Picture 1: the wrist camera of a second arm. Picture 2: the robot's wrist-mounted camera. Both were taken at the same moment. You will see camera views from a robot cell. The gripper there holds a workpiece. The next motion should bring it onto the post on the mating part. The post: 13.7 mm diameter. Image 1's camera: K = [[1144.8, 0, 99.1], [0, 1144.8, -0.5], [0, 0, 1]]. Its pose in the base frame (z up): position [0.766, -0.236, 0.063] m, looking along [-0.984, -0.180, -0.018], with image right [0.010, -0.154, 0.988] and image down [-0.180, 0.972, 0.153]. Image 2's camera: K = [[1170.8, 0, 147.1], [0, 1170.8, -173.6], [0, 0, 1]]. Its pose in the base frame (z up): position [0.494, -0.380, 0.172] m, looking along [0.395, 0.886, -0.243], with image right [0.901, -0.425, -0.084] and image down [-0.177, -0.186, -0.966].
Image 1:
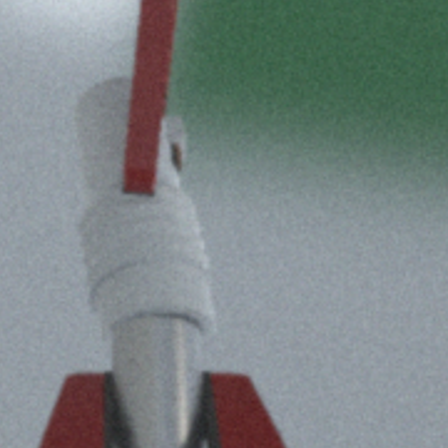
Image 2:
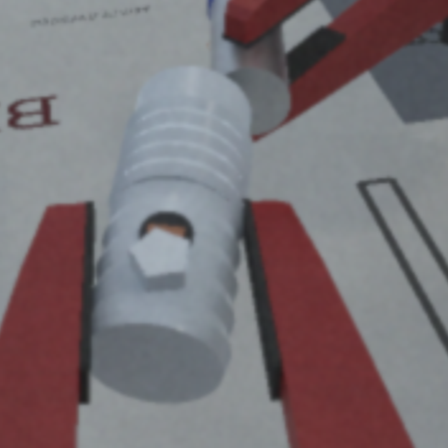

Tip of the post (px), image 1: (156, 335)
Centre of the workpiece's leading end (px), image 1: (159, 336)
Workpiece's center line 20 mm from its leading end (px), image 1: (139, 233)
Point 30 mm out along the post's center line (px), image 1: (151, 168)
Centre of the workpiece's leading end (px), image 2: (193, 108)
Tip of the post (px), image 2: (250, 101)
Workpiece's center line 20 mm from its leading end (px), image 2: (179, 200)
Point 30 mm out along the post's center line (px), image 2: (256, 221)
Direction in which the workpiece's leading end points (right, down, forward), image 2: [0.15, -0.49, 0.86]
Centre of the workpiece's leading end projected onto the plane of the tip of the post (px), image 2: (194, 95)
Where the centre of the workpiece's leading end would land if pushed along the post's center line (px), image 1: (160, 358)
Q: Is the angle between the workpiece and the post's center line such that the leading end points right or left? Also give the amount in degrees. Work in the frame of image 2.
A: 6° right
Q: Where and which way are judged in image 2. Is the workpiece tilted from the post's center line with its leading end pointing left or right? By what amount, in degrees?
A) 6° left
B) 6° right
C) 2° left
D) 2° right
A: B
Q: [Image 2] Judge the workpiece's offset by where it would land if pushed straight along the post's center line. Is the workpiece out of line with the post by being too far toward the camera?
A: Yes
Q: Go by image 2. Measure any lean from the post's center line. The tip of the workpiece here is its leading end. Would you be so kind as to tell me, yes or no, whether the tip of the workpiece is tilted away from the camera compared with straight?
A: No
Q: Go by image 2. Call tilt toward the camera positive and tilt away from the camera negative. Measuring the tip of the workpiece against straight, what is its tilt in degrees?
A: +8°
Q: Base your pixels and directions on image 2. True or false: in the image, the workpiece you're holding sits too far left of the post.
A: True
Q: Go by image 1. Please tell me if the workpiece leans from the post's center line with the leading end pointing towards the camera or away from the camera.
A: Towards
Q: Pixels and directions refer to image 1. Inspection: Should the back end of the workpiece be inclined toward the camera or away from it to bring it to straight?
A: The back end should be inclined 5° toward the camera.
